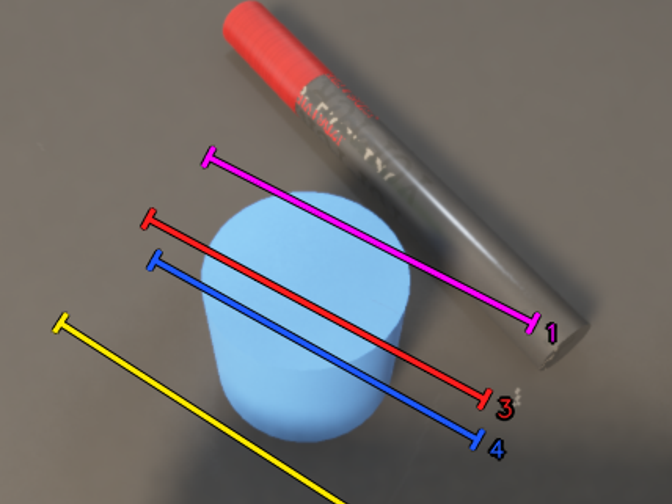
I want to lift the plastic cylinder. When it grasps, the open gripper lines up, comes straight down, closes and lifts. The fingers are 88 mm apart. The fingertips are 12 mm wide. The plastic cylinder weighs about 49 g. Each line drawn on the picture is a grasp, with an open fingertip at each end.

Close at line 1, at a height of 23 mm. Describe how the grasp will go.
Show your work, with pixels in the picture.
Open fingertips: (208, 157) and (533, 323)
Way in: clear.
The fingers overlap it by 15 mm from their tips.
They only catch its edge, so the first finger pushes it aside.
Answer: A finger catches its edge, and pushes it aside.
